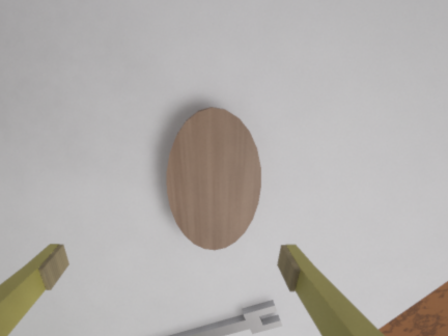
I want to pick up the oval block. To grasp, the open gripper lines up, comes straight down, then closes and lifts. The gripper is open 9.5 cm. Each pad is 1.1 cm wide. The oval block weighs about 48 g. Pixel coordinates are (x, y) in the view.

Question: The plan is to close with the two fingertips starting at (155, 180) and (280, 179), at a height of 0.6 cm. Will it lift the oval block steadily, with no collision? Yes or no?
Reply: Yes
